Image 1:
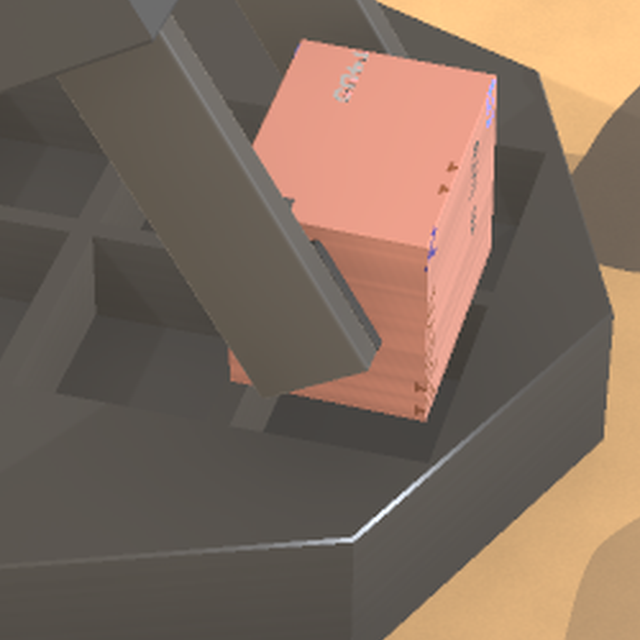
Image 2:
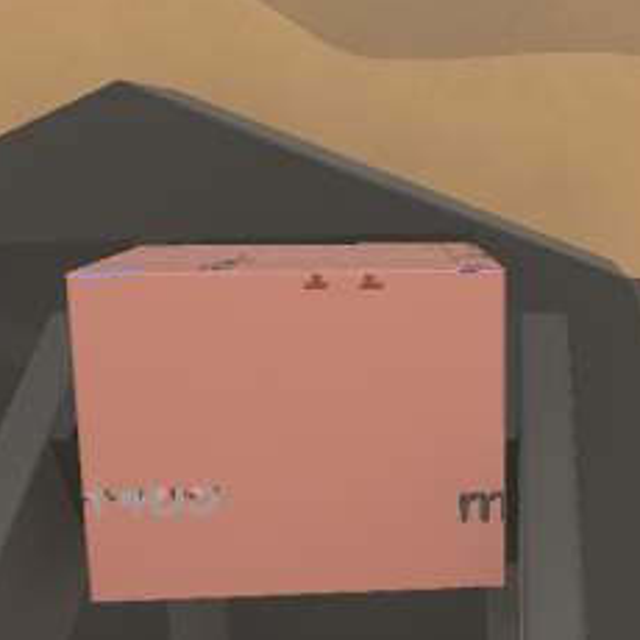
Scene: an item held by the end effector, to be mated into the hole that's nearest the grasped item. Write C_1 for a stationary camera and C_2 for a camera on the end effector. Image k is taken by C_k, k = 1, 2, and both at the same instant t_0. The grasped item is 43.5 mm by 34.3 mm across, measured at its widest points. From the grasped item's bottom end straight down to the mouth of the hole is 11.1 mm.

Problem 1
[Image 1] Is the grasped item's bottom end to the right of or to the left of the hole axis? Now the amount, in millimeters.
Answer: 0.0 mm
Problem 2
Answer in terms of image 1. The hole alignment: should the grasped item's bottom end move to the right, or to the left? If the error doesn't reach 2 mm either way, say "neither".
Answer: neither
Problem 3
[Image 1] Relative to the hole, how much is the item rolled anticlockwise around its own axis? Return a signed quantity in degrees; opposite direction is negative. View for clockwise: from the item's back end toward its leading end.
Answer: -1
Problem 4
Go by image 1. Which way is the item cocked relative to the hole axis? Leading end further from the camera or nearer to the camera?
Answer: Further
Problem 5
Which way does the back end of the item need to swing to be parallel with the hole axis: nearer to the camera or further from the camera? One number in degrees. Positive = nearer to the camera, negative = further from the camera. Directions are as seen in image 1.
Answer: -6
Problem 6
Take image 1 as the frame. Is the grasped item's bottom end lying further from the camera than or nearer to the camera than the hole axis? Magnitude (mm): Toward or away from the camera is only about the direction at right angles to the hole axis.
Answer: 0.2 mm further
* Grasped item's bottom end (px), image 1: (363, 314)
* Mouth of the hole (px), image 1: (361, 364)
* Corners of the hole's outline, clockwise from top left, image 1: (299, 272), (488, 306), (428, 463), (229, 425)
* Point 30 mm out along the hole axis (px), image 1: (364, 228)
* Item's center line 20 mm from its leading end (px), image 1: (362, 230)
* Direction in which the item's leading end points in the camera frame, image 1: [0.02, 0.70, 0.72]
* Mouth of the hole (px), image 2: (327, 357)
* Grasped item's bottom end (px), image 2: (313, 371)
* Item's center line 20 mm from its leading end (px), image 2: (306, 399)
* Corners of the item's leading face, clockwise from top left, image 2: (141, 245), (471, 243), (473, 487), (157, 497)
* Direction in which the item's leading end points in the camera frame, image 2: [-0.11, -0.20, 0.97]
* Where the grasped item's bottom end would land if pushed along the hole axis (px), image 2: (325, 357)
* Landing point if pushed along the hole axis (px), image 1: (361, 363)
